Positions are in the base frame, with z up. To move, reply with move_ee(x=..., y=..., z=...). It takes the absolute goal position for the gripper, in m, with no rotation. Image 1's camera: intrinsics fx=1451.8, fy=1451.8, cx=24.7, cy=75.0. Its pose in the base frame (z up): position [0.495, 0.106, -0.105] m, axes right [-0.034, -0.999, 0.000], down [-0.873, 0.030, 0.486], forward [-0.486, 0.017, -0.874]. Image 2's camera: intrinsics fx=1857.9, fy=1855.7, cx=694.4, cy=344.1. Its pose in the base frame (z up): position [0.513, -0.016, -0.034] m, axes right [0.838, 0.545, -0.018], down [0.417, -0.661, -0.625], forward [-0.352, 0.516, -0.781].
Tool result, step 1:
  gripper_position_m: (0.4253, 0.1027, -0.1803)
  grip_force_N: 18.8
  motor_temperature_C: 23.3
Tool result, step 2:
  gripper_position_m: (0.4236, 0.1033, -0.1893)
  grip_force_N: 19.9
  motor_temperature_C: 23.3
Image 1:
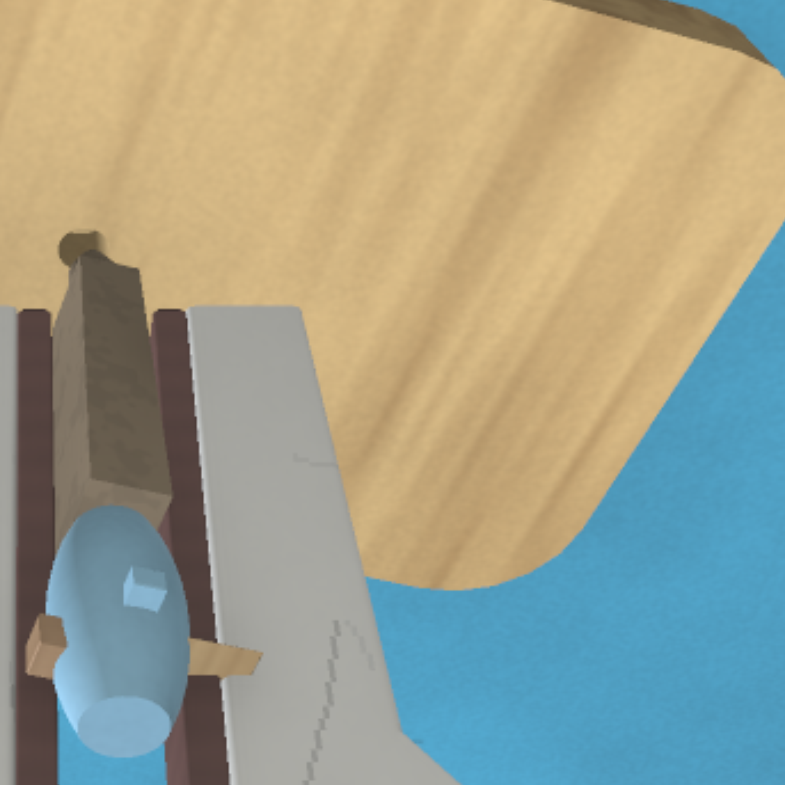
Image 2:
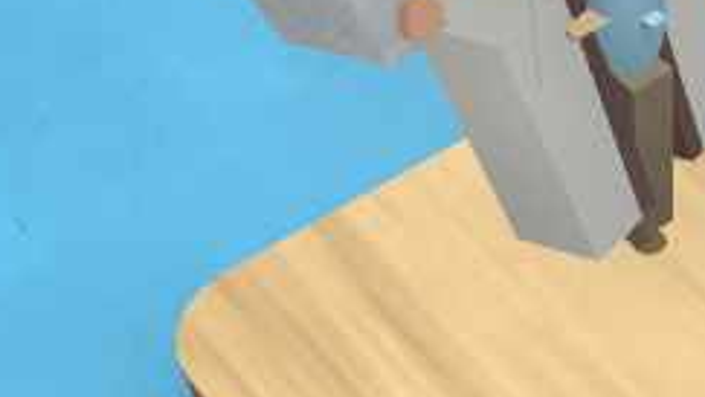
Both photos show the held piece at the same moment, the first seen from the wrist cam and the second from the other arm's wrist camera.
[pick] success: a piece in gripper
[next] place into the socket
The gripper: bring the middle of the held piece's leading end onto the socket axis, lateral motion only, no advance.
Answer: move_ee(x=0.4246, y=0.1040, z=-0.1893)
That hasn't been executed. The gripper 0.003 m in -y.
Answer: move_ee(x=0.4236, y=0.1003, z=-0.1893)
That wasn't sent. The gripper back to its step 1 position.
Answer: move_ee(x=0.4253, y=0.1027, z=-0.1803)
